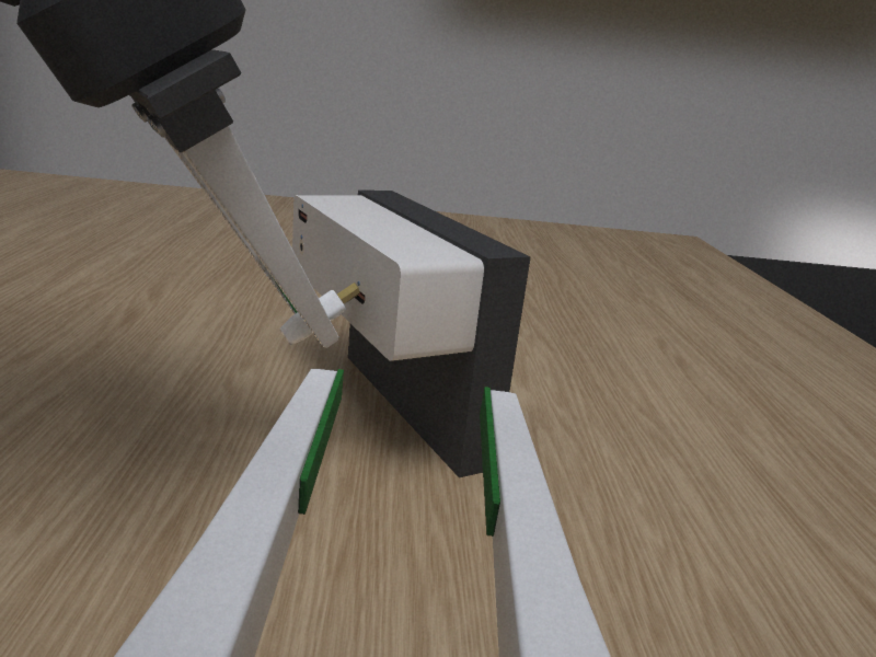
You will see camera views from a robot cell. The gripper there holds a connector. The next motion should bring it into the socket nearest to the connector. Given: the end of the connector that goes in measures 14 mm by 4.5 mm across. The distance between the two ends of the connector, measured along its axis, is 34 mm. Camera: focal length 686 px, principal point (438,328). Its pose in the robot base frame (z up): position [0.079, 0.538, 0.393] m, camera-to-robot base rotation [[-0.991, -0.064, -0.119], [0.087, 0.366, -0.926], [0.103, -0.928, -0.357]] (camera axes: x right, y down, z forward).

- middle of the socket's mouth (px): (358,295)
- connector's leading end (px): (356,289)
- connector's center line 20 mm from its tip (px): (315,316)
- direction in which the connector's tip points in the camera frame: [0.79, -0.57, 0.22]
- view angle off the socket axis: 68 degrees
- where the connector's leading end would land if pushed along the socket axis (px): (361,288)
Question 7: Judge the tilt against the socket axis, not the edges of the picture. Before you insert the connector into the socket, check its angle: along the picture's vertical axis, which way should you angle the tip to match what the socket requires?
Down
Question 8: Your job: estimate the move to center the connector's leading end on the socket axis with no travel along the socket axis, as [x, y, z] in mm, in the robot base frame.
[1.1, -2.7, -3.8]
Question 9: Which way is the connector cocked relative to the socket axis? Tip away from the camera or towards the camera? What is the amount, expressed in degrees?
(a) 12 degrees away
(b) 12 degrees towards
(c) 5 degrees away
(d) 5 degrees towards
b
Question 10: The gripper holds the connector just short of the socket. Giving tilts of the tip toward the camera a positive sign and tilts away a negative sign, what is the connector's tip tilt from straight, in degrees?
+12°
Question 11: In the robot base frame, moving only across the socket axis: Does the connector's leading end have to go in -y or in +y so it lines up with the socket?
-y
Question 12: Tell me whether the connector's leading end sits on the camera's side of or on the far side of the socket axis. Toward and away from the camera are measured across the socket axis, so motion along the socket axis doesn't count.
camera's side
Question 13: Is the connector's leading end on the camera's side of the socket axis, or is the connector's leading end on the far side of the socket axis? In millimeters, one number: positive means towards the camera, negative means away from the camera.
+4
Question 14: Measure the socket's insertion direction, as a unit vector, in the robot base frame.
[-0.92, -0.40, 0.00]
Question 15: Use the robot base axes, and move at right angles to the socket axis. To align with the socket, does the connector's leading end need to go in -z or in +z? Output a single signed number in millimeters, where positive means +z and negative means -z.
-4
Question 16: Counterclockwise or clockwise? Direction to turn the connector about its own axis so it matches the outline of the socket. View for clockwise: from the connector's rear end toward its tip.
clockwise
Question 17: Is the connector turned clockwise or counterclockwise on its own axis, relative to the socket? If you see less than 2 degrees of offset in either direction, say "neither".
counterclockwise
